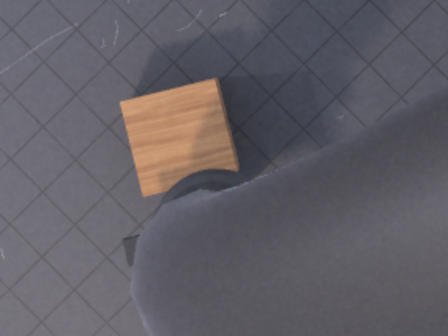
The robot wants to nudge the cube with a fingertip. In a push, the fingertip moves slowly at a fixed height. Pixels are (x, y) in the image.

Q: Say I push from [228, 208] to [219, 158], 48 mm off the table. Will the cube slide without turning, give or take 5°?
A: No.
